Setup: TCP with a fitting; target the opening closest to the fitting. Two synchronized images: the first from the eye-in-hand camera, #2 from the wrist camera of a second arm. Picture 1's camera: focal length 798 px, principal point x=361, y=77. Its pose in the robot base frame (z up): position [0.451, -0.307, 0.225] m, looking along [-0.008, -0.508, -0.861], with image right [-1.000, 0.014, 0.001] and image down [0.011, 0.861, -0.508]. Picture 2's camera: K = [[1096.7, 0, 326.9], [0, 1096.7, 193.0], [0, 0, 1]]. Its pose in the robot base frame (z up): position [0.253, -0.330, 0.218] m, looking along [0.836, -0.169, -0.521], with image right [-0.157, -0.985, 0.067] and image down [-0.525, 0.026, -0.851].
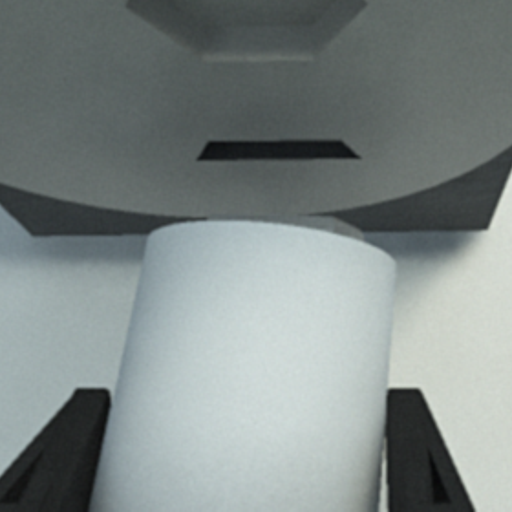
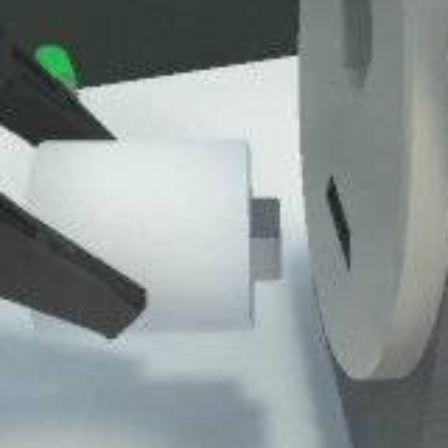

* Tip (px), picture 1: x=276, y=221
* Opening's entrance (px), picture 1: x=276, y=150
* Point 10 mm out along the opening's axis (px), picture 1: x=274, y=196
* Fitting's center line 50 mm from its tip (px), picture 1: x=236, y=505
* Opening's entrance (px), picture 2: x=338, y=217
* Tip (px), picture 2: x=280, y=233
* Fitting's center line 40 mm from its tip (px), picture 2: x=110, y=237
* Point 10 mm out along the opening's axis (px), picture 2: x=297, y=218
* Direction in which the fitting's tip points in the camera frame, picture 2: [1.00, -0.02, 0.05]
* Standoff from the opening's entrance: 13.8 mm
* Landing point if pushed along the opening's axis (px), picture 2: x=337, y=231
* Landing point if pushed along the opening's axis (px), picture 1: x=279, y=158
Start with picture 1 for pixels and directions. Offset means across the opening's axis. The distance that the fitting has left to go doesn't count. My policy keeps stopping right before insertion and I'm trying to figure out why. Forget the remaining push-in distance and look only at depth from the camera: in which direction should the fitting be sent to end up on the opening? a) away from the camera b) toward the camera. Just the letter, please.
b
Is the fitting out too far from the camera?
Yes
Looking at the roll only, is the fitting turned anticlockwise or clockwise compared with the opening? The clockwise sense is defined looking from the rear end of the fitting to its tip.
Anticlockwise
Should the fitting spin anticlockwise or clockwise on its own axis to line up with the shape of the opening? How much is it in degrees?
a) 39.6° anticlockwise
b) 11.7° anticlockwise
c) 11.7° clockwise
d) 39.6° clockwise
c
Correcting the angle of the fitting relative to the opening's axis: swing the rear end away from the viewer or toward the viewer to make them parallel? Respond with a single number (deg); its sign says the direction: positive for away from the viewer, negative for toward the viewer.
-3.8
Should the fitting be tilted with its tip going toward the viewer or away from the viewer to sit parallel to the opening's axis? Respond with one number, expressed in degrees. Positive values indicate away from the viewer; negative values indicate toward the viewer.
3.8
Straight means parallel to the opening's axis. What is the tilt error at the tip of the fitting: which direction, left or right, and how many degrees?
Right, 5.5°
